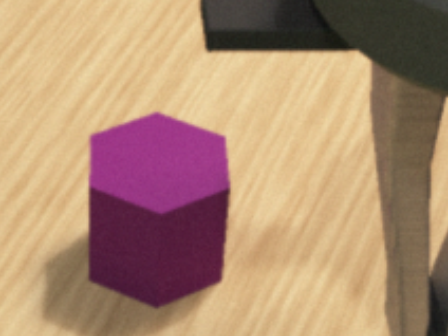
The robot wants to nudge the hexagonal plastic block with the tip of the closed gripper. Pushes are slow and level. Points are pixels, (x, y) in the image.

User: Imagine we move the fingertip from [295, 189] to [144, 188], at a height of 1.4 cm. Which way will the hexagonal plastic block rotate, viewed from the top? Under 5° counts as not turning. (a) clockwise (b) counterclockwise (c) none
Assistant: b
